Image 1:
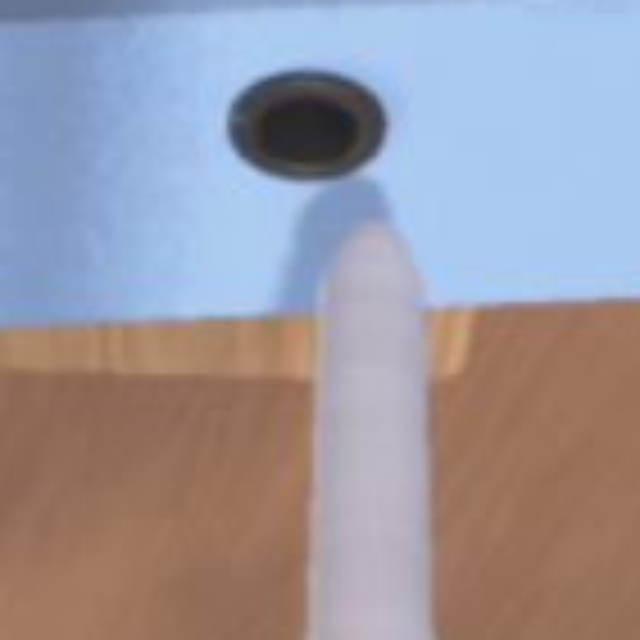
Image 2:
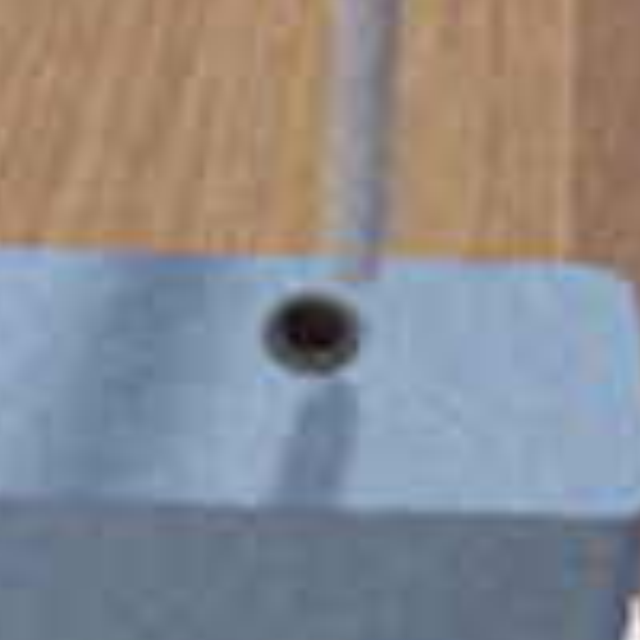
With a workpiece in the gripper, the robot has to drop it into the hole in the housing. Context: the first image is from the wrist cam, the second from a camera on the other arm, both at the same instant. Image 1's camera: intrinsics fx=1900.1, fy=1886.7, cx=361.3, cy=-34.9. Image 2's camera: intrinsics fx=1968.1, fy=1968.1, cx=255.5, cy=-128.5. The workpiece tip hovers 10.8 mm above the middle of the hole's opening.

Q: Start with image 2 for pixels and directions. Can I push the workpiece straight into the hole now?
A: Not yet. Tilt the workpiece's back end 5.8 degrees towards the camera, pivoting on its tip. Move the workpiece 5.0 mm left. Then slide it straight in.
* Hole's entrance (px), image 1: (307,135)
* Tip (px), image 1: (371,242)
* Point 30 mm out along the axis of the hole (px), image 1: (301,467)
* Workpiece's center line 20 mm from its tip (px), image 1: (370,460)
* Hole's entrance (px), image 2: (312,327)
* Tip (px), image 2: (355,272)
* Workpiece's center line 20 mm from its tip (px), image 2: (361,147)
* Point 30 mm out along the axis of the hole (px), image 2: (321,161)
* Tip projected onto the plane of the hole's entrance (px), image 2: (351,329)
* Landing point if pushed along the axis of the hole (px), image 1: (369,134)
